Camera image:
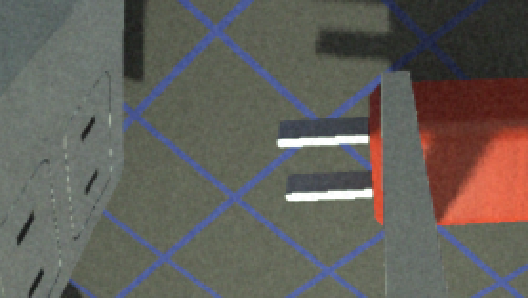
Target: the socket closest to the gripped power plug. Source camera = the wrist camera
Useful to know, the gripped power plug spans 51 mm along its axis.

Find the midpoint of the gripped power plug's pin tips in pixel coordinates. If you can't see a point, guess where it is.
(282, 161)

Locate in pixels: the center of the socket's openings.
(89, 155)

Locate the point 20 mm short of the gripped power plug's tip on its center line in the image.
(386, 155)

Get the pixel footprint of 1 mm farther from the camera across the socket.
1.7

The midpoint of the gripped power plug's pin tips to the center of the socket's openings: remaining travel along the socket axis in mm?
36.0 mm

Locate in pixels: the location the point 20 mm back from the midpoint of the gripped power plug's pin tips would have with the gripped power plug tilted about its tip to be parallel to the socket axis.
(384, 182)

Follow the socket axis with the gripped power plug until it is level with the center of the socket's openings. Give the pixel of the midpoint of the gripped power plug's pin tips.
(106, 124)

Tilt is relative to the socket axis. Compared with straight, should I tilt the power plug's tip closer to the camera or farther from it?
Closer to the camera.

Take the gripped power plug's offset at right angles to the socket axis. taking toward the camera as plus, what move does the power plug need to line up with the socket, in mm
+6.6 mm

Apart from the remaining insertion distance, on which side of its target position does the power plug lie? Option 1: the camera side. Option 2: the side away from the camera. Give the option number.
2

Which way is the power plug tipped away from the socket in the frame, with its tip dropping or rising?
dropping

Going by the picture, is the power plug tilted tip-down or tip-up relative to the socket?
tip-down
